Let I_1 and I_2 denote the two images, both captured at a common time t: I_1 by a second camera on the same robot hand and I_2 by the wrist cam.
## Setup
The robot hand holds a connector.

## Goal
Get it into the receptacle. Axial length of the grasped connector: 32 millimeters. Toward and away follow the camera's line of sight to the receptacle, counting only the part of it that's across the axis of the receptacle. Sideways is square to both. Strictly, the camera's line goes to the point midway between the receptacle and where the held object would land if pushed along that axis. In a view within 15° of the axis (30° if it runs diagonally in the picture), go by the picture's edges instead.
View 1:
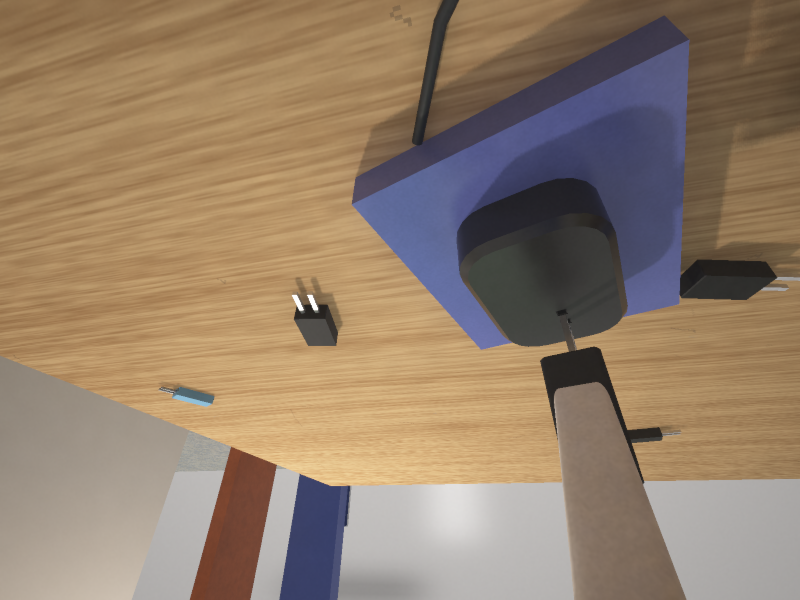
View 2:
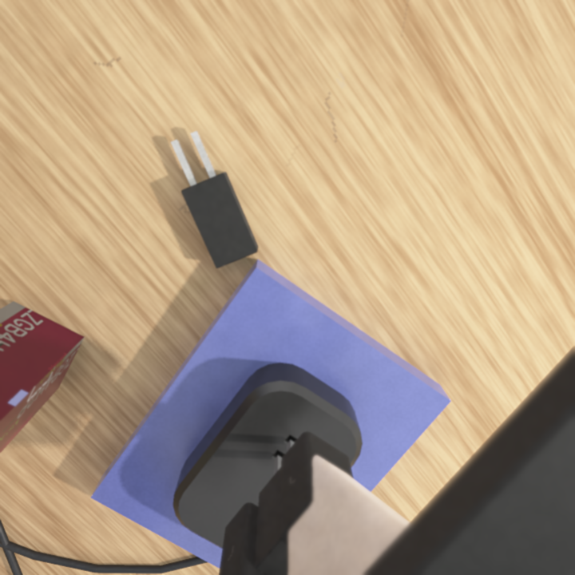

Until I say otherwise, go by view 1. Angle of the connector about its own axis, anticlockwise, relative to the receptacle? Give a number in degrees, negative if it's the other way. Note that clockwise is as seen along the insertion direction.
0

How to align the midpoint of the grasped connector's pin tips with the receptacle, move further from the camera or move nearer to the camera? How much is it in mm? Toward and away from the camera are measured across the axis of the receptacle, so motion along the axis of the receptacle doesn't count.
0.0 mm

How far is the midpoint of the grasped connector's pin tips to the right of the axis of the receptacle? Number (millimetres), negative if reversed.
-0.1

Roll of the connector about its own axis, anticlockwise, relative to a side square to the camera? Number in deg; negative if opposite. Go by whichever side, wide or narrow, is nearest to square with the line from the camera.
4

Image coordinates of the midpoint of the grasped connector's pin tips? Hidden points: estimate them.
(564, 321)

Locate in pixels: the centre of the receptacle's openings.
(564, 317)

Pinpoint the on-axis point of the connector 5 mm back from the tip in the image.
(569, 339)

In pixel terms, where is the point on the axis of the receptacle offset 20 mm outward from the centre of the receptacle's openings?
(584, 392)

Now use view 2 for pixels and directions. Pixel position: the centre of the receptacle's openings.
(284, 448)

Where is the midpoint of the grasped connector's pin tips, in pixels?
(284, 451)

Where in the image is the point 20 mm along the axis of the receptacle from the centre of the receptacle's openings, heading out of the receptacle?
(286, 505)

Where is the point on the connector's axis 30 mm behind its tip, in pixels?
(286, 549)

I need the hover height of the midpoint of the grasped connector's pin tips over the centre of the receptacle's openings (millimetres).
1.4 mm

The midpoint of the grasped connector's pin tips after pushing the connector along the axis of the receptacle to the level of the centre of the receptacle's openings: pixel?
(284, 448)

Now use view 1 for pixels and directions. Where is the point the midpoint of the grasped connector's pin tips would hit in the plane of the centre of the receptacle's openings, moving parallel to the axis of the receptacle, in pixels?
(563, 317)

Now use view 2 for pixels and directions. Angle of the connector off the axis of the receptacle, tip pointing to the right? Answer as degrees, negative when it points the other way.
0
